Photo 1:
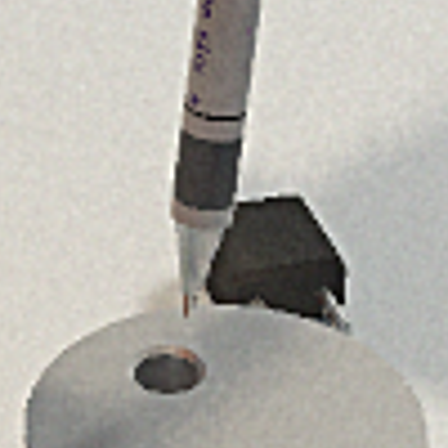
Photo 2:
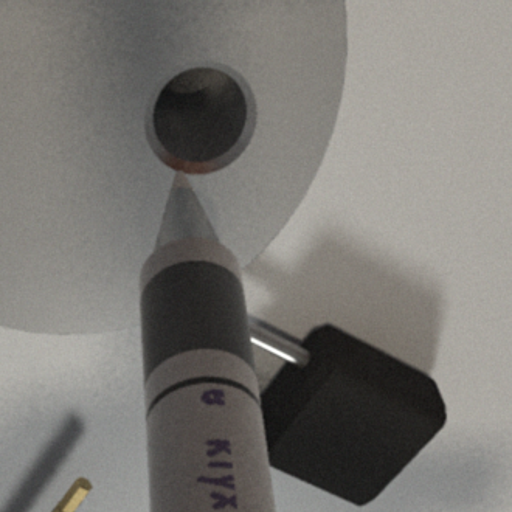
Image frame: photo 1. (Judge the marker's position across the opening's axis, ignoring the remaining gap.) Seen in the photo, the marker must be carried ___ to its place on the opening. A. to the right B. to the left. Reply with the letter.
B

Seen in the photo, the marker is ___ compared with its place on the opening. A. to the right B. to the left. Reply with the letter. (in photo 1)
A

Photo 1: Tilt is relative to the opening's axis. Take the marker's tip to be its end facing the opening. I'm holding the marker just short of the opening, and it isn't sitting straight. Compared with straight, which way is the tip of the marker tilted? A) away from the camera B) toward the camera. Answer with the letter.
B

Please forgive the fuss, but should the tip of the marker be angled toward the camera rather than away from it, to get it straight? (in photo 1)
No

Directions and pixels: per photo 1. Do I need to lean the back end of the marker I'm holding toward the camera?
Yes.

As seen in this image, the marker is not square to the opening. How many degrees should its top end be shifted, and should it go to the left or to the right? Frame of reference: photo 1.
6 degrees, to the left

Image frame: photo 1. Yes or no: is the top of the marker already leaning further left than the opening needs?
no

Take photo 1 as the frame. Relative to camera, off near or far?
Near
